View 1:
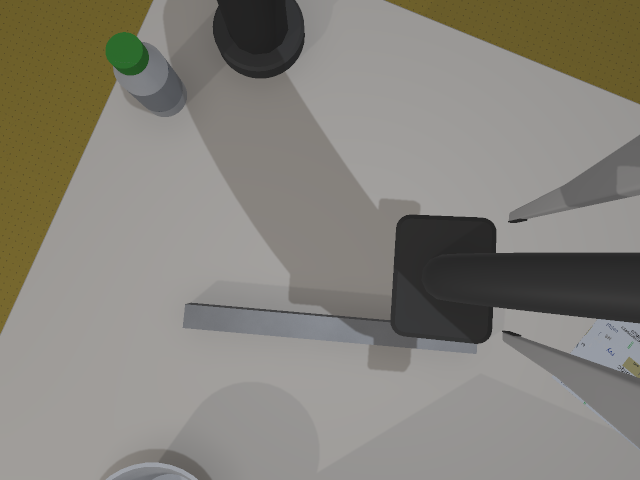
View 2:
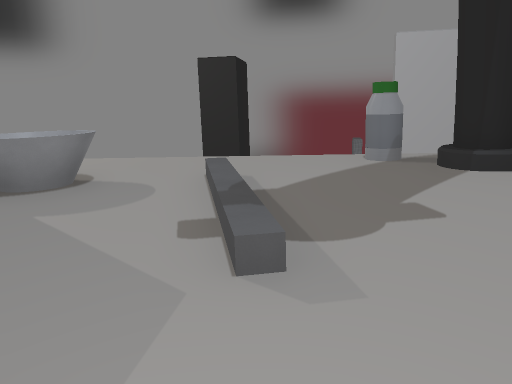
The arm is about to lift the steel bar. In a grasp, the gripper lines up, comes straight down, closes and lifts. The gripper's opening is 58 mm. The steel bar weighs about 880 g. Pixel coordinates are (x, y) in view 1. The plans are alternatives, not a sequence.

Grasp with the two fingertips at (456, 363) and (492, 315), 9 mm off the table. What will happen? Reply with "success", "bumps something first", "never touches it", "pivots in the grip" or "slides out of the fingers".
slides out of the fingers

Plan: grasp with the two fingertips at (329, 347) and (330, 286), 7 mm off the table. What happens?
It's held firmly, and lifts cleanly.

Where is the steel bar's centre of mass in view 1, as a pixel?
(330, 327)

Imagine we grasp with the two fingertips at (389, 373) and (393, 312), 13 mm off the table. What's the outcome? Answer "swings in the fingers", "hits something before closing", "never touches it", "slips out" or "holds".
swings in the fingers

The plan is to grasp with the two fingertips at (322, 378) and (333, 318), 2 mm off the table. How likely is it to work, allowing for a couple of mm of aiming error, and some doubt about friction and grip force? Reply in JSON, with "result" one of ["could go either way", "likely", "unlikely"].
{"result": "unlikely"}

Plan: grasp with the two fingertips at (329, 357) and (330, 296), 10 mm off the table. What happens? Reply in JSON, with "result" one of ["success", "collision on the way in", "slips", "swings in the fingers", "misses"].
{"result": "success"}

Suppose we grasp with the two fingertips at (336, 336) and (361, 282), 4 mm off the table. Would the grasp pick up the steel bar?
No.

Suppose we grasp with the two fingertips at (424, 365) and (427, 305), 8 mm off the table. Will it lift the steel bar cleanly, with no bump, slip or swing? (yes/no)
no

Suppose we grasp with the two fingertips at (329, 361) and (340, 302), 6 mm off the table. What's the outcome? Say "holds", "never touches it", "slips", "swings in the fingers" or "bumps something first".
holds
